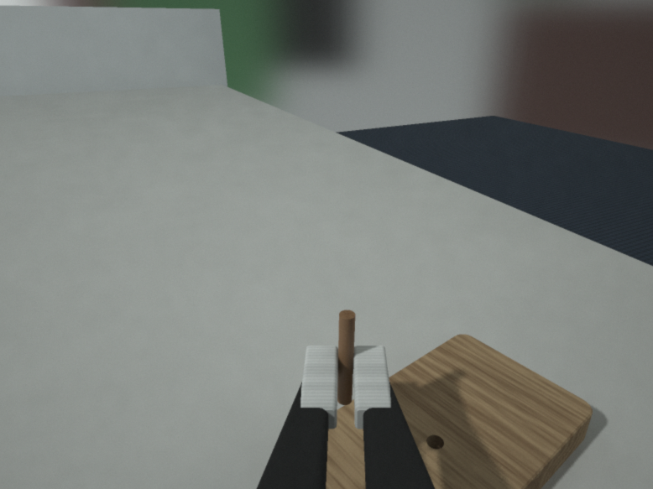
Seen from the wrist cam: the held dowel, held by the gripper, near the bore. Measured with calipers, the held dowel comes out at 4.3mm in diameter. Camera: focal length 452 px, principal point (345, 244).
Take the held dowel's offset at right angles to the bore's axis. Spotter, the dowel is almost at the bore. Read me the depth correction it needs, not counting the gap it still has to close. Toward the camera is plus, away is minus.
+0.9 mm
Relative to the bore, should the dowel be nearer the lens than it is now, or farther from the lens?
Nearer
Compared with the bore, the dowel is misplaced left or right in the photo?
Left
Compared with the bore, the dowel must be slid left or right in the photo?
Right
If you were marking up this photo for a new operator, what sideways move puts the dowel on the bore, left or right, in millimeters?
Right, 26.8 mm
